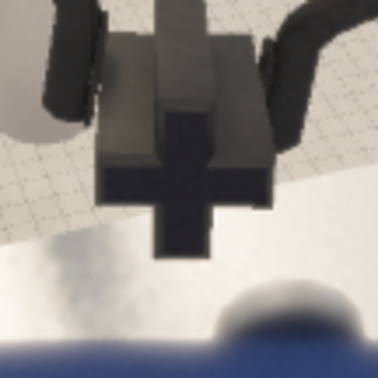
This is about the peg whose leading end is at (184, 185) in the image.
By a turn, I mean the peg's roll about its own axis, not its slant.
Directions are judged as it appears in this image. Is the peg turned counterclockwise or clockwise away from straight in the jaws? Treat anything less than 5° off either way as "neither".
Counterclockwise
